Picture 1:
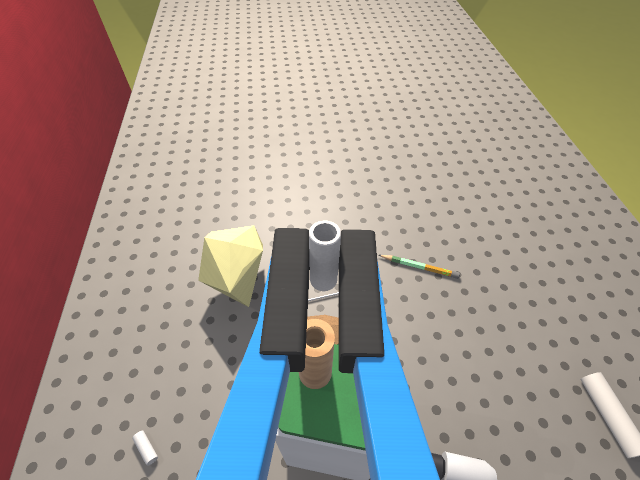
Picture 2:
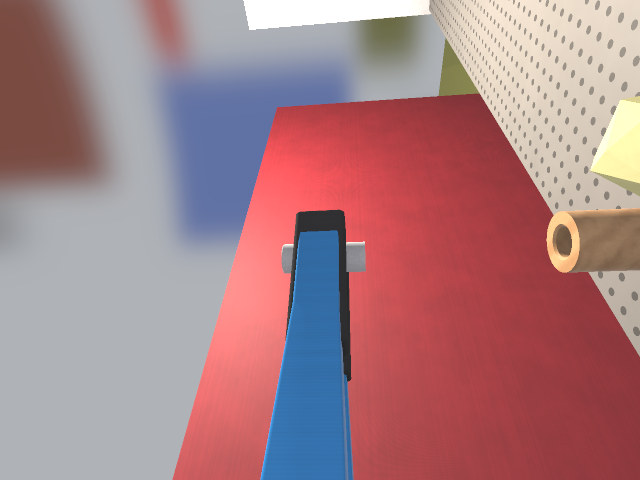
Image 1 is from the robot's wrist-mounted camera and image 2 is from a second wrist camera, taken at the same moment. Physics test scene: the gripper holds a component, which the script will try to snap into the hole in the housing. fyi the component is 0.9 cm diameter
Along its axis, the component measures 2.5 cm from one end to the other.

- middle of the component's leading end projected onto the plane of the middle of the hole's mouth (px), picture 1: (322, 348)
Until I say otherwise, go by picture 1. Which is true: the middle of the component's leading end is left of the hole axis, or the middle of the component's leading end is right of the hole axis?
right
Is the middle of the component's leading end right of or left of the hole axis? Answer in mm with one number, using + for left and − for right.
-3.4
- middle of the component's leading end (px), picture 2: (365, 256)
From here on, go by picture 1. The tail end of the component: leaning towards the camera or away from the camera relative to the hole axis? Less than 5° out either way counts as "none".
none
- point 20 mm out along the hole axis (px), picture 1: (314, 318)
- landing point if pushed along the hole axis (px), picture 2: (573, 249)
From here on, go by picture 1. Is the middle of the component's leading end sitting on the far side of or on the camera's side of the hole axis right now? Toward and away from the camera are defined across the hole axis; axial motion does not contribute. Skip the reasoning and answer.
camera's side
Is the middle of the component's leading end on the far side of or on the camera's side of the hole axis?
camera's side
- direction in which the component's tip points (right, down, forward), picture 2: [1.00, -0.03, -0.08]
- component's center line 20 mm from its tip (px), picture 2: (299, 258)
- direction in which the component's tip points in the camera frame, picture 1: [-0.02, 0.61, 0.79]
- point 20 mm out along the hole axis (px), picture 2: (493, 244)
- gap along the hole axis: 59.7 mm
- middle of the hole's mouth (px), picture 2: (561, 241)
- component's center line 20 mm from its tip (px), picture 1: (324, 242)
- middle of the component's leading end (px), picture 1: (323, 279)
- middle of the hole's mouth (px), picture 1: (314, 337)
